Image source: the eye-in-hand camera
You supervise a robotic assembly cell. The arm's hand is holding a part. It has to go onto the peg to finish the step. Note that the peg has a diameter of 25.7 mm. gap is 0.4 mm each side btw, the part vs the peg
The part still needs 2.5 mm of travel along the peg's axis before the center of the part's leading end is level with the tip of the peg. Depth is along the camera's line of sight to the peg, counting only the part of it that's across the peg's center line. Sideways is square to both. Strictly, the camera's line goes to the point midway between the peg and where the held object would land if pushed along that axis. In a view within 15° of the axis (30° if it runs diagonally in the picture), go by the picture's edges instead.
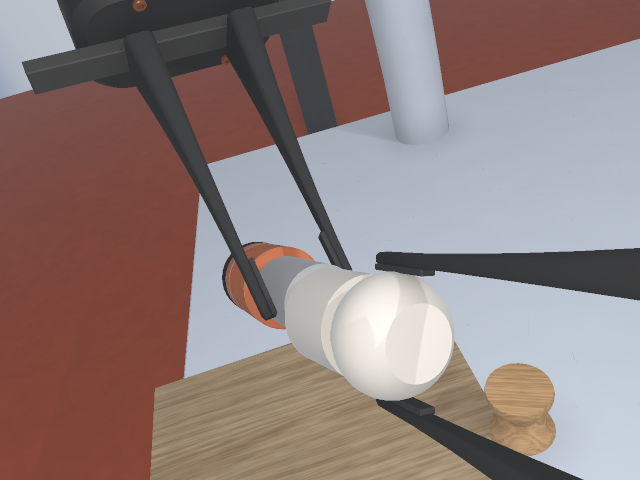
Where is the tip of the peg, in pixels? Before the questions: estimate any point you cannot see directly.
(324, 304)
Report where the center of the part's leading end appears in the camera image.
(328, 314)
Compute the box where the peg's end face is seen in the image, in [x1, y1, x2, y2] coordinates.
[292, 270, 355, 337]
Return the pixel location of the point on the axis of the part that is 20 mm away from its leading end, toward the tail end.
(359, 324)
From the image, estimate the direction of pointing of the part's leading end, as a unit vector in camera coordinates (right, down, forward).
[-0.45, -0.02, 0.89]
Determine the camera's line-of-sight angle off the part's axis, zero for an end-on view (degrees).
29°
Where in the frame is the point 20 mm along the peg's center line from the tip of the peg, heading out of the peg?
(347, 313)
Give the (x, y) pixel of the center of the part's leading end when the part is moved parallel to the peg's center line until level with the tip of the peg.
(325, 313)
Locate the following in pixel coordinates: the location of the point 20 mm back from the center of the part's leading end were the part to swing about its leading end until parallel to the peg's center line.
(351, 325)
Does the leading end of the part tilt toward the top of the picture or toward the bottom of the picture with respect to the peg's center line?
down
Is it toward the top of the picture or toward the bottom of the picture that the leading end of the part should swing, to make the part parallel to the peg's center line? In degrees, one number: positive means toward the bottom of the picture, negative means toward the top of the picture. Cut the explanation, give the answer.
-3
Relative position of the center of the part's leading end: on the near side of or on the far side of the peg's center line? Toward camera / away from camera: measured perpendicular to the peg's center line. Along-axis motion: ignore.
far side
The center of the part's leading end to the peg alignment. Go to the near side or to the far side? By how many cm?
near side, 0.1 cm
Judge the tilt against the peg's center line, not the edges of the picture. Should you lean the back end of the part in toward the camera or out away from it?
toward
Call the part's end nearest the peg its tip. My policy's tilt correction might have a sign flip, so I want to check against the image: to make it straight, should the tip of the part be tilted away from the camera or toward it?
The tip should be tilted away from the camera.
